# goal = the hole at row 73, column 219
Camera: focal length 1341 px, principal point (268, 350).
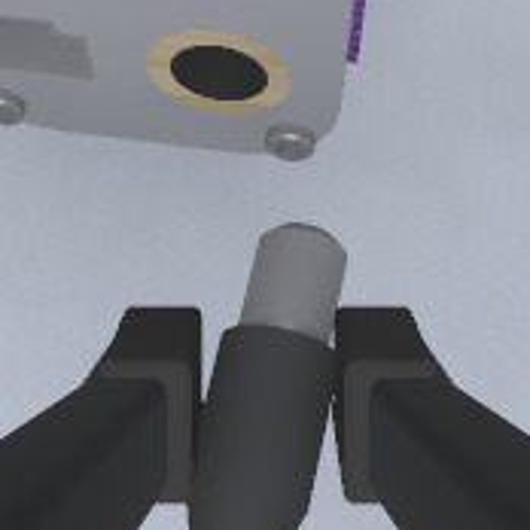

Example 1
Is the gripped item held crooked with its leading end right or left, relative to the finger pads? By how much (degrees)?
Right, 12°
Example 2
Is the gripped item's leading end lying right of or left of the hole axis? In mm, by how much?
Right, 12.6 mm
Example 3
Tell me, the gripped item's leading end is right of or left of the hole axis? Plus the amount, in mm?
Right, 12.6 mm
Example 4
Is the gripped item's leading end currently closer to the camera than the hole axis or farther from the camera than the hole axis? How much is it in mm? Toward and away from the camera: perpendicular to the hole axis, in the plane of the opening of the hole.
Farther, 8.3 mm
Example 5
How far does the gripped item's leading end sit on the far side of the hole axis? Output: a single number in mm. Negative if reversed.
8.3
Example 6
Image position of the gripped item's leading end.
(305, 238)
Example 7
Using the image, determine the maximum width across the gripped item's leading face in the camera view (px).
64 px
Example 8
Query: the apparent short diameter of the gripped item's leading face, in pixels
27 px
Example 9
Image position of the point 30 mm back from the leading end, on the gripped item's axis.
(248, 487)
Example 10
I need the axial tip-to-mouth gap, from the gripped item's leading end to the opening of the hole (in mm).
14.4 mm
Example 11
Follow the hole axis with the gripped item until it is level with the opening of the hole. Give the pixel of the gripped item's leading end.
(321, 129)
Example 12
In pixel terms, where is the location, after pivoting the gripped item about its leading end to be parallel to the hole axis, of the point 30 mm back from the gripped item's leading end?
(270, 490)
